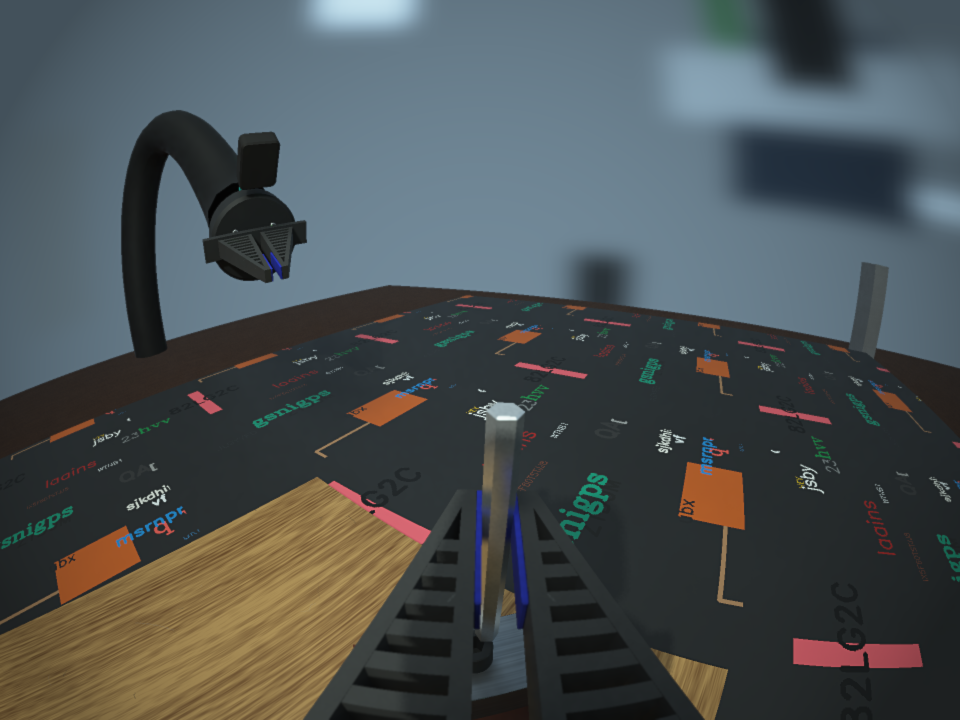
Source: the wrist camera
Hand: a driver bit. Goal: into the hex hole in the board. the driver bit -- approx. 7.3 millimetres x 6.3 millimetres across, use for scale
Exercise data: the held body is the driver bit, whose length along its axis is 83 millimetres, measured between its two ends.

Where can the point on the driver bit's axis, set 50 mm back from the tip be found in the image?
(496, 531)
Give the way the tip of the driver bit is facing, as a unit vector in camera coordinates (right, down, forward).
[-0.03, 0.93, 0.36]
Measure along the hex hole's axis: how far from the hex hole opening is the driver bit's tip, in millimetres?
4.3 mm
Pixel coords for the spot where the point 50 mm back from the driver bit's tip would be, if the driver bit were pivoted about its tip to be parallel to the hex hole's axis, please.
(486, 525)
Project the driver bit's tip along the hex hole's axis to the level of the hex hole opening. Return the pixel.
(486, 640)
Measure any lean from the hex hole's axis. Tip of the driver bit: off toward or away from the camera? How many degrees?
Away, 2°
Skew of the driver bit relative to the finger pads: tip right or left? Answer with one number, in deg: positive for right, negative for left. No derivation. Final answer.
-1
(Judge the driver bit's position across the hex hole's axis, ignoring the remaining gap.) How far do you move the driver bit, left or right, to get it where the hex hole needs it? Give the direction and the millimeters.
4.4 mm left
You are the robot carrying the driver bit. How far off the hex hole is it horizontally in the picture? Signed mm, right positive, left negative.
+4.4 mm
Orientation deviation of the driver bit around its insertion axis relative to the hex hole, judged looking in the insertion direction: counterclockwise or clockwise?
clockwise
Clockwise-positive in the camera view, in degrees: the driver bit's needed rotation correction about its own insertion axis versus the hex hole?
-15°
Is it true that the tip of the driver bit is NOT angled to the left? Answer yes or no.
no
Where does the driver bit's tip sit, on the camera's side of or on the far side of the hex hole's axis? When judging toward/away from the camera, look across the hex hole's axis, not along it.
Far side
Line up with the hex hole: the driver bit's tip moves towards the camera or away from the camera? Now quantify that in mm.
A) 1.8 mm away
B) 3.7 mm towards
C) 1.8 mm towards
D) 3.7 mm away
C
